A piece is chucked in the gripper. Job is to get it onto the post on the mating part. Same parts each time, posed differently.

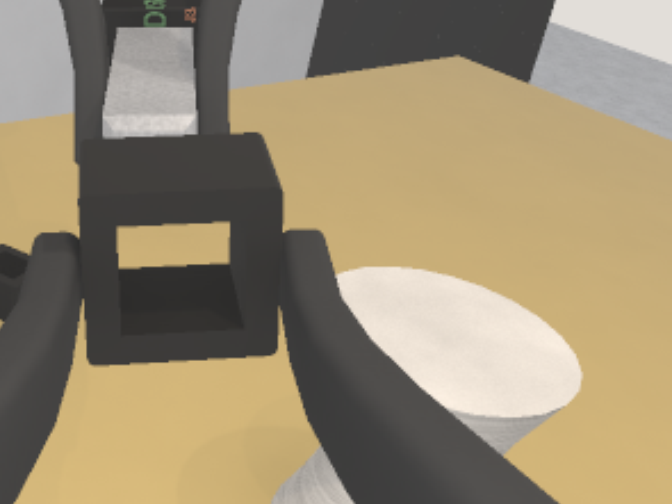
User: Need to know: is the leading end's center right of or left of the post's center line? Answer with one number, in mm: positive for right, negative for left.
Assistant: 4

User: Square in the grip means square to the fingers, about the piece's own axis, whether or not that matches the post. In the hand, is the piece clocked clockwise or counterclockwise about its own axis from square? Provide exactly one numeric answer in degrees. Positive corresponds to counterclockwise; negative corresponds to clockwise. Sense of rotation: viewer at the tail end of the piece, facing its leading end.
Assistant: 0

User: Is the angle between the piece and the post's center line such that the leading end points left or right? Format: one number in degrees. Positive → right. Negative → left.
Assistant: -4

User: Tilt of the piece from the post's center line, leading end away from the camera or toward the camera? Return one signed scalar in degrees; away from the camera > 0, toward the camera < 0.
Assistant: -3
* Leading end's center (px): (173, 216)

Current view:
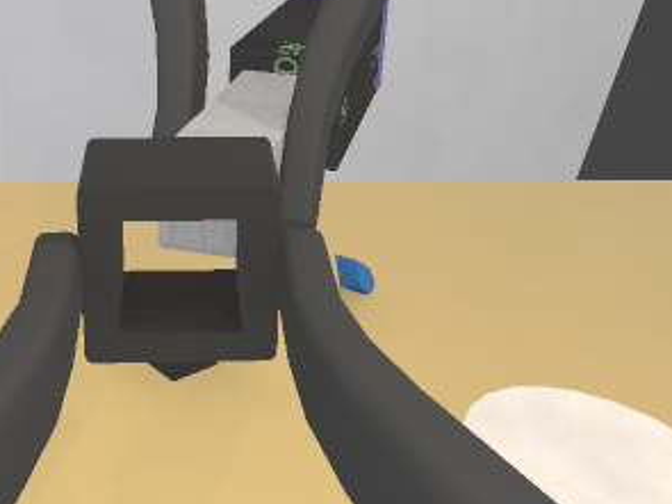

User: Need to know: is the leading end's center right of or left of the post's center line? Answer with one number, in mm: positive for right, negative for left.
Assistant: -2

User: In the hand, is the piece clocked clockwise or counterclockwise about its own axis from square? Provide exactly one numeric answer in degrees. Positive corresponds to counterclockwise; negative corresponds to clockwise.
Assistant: 0

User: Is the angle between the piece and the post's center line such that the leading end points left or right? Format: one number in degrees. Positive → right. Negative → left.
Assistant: -17

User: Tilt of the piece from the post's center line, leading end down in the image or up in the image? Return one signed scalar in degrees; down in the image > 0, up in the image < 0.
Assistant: -5
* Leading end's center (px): (179, 219)
